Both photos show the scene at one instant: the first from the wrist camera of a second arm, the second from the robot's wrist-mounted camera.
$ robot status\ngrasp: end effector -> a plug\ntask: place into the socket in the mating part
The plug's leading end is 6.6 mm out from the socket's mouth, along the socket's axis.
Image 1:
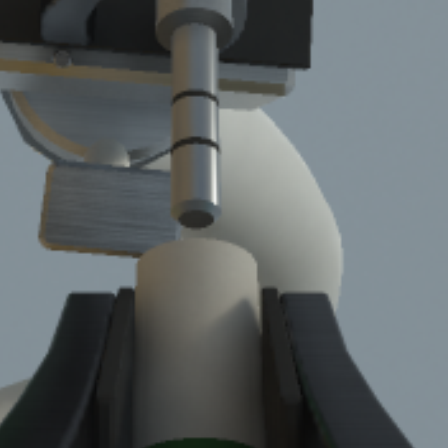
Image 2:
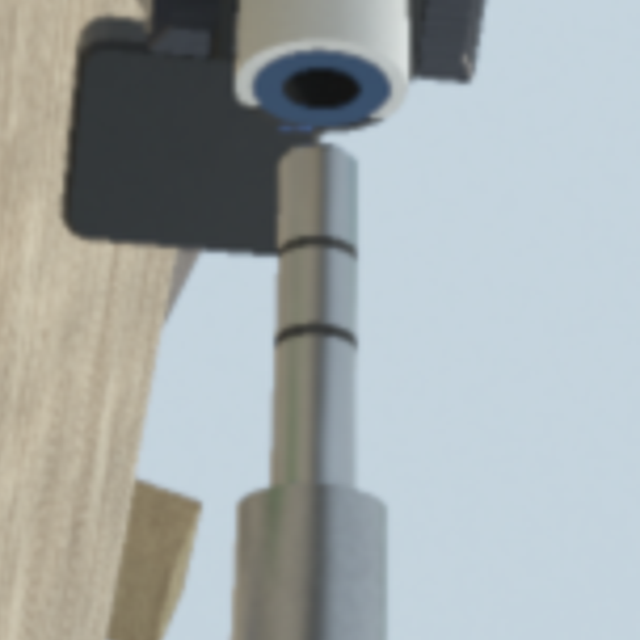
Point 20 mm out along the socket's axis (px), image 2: (316, 304)
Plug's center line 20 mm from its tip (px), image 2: (314, 383)
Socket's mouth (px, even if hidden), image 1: (196, 268)
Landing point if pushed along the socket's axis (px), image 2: (321, 88)
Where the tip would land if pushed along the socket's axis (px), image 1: (196, 268)
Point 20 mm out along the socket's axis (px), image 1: (195, 129)
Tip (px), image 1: (196, 219)
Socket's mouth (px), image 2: (321, 88)

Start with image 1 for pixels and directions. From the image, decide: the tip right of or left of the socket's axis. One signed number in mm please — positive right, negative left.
0.0
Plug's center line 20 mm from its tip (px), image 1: (194, 88)
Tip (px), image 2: (320, 156)
